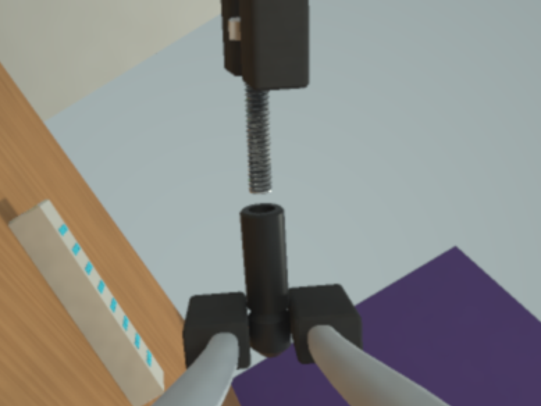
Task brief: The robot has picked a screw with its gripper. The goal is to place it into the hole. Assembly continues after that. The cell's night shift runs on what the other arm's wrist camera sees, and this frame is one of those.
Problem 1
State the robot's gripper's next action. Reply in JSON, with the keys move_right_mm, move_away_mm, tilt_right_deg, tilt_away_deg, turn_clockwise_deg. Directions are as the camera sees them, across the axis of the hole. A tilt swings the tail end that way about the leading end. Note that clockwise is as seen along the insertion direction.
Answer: {"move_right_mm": 0.0, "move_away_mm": -0.2, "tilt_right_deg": -2, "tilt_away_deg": -1, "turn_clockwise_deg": 0}
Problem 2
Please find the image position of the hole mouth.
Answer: (261, 208)
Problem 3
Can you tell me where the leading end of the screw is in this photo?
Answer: (260, 191)
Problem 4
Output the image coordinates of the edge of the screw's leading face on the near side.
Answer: (260, 194)
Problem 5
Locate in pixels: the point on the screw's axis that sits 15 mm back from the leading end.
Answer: (257, 96)
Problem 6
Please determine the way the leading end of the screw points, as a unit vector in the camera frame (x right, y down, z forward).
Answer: [0.04, 0.91, 0.42]
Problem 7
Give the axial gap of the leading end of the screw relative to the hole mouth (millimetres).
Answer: 2.9 mm
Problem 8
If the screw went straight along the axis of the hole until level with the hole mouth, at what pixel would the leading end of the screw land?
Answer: (261, 208)
